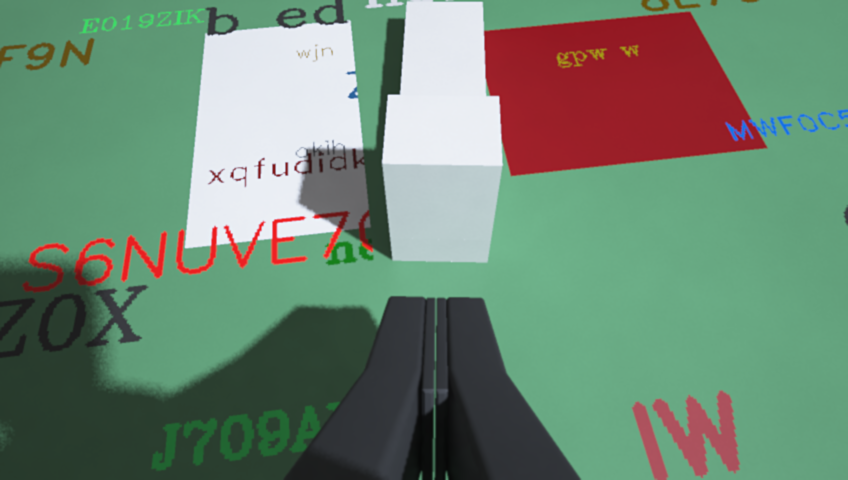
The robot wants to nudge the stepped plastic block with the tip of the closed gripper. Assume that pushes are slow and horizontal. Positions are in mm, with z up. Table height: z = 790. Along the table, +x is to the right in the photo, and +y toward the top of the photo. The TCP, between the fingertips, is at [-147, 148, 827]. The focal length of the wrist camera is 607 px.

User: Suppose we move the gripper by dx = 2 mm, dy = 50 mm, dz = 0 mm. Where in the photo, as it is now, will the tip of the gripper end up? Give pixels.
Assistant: [441, 168]

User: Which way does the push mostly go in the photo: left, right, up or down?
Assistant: up

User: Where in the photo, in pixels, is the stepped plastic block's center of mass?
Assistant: [442, 133]

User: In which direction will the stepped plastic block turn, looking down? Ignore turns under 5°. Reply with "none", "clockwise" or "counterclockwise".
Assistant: none
